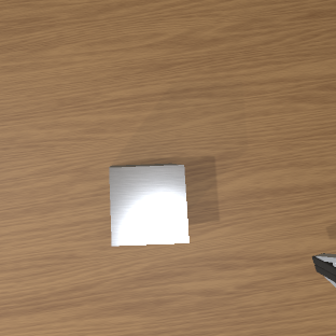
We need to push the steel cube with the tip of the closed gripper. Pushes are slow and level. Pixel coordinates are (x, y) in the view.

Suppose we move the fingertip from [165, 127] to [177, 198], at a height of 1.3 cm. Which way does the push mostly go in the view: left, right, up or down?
down

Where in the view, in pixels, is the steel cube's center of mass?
[145, 199]

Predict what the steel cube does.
It slides, and turns clockwise by about 50° (seen from above).
